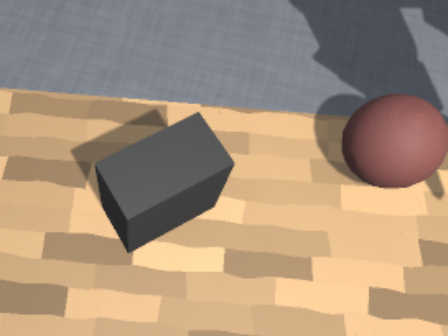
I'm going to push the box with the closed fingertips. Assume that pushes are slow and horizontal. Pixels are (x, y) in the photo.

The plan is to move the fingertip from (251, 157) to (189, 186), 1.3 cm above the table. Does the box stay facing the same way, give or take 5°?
Yes
